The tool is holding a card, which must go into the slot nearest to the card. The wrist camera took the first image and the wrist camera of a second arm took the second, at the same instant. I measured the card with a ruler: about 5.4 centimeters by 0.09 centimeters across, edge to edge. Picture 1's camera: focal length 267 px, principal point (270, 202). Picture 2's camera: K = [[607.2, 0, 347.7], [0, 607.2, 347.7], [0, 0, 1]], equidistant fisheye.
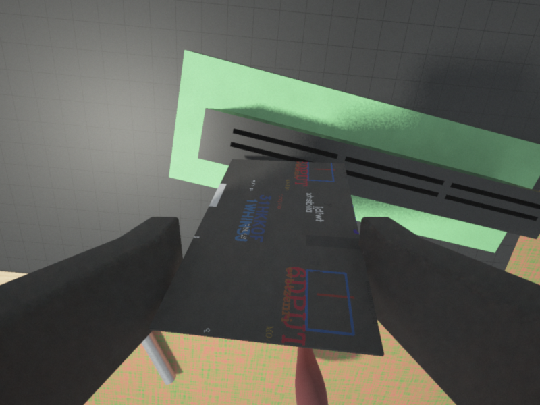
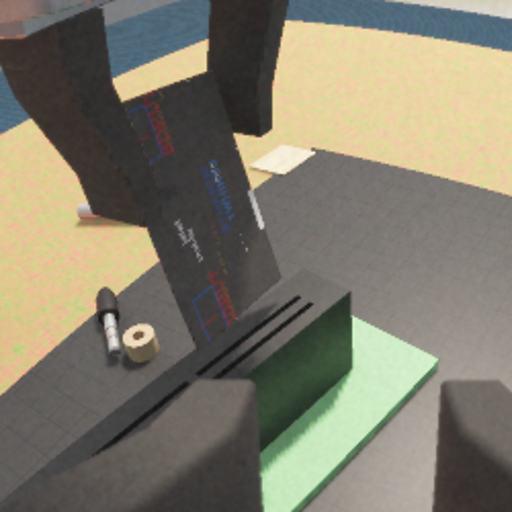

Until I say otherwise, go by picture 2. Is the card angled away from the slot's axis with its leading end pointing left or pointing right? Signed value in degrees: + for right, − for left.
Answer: +10
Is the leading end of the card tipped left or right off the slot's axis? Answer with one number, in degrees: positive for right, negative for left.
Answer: +10
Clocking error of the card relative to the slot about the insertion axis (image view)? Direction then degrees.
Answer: CCW 14 deg
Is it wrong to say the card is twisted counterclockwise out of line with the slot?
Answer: No
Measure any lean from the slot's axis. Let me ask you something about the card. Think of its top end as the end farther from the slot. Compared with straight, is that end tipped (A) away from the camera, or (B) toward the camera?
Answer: A
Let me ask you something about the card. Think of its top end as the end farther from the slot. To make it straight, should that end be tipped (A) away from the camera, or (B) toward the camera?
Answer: B
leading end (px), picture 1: (287, 161)
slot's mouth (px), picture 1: (282, 156)
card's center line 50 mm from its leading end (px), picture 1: (276, 233)
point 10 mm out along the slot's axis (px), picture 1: (283, 160)
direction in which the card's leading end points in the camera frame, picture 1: [0.12, -0.60, 0.79]
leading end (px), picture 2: (243, 312)
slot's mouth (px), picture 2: (250, 333)
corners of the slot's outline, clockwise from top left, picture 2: (194, 373), (297, 295), (301, 297), (199, 376)
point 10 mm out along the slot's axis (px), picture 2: (247, 313)
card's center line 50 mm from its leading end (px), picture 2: (196, 185)
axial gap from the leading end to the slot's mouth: 12 mm
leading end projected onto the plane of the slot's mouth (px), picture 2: (247, 335)
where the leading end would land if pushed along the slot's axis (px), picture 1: (285, 157)
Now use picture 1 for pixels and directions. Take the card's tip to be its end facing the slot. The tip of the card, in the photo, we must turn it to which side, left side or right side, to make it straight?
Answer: left
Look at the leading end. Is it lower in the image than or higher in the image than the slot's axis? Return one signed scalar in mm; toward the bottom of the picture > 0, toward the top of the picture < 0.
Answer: 0
